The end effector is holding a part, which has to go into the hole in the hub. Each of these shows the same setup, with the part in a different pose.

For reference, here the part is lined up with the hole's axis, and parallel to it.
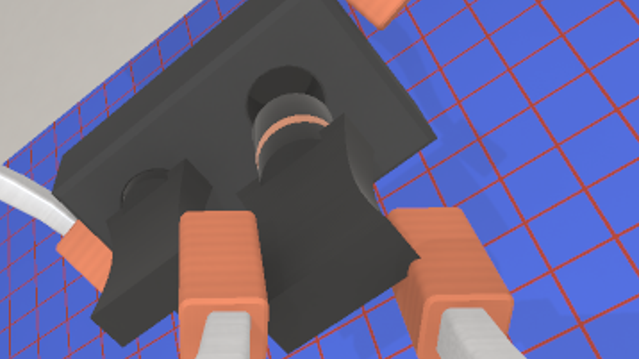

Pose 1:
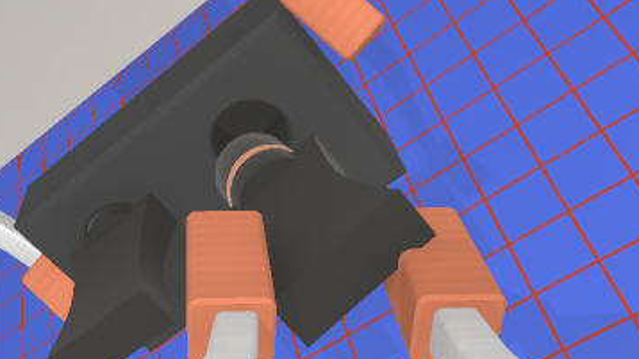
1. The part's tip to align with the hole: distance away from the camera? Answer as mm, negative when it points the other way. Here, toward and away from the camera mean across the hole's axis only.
-3.4
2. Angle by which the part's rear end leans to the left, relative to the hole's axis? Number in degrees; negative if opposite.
-11.7
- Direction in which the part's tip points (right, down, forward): [-0.17, -0.33, 0.93]

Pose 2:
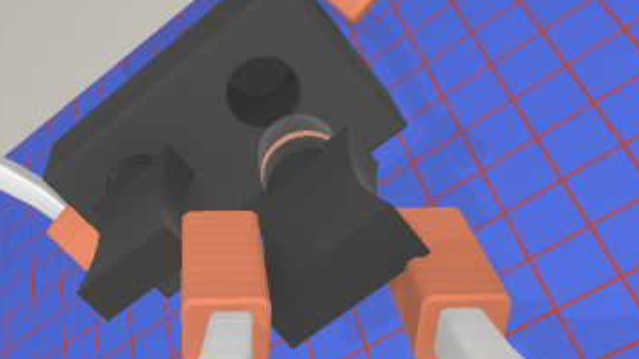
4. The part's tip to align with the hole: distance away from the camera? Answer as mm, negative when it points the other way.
-3.8
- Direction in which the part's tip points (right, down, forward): [0.01, -0.41, 0.91]

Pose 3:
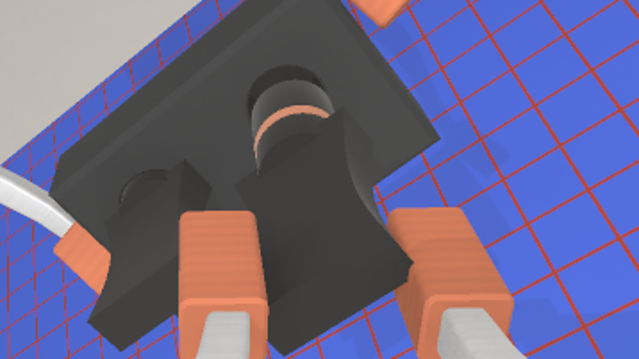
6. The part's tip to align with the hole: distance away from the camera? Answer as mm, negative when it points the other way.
+1.7
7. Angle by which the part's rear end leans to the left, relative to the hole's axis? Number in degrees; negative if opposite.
+1.3
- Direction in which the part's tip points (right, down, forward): [0.00, -0.57, 0.82]

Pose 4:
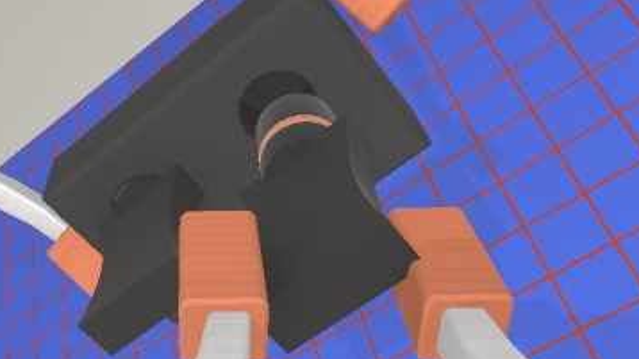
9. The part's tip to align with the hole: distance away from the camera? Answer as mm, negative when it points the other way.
-0.7
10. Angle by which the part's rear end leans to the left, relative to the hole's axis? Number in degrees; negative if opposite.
+0.5
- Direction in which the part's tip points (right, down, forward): [0.01, -0.51, 0.86]

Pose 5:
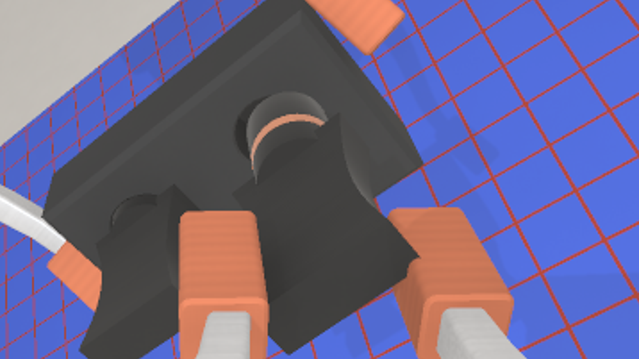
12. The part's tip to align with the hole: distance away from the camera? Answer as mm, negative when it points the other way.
+5.0
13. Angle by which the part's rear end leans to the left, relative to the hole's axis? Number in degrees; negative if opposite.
-1.7
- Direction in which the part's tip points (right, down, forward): [-0.03, -0.52, 0.85]

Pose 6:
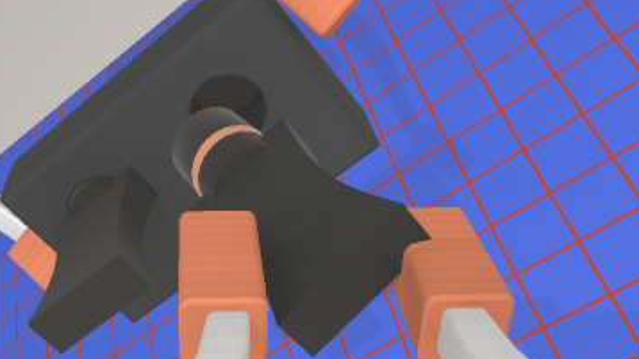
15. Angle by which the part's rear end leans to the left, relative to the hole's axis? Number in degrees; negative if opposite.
-20.1
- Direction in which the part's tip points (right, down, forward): [-0.34, -0.44, 0.83]

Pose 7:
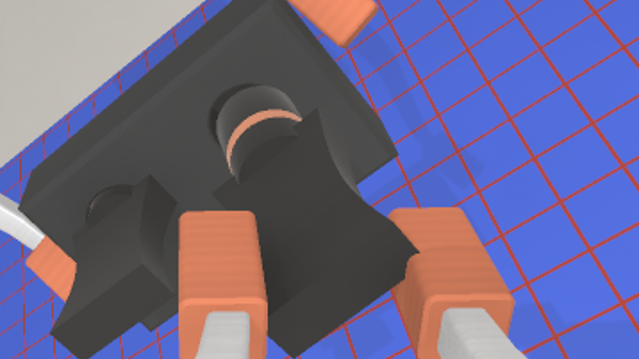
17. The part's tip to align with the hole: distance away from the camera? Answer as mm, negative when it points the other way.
+4.8
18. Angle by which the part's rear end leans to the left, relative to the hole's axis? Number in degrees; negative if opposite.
-7.5
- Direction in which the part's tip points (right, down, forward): [-0.15, -0.54, 0.83]
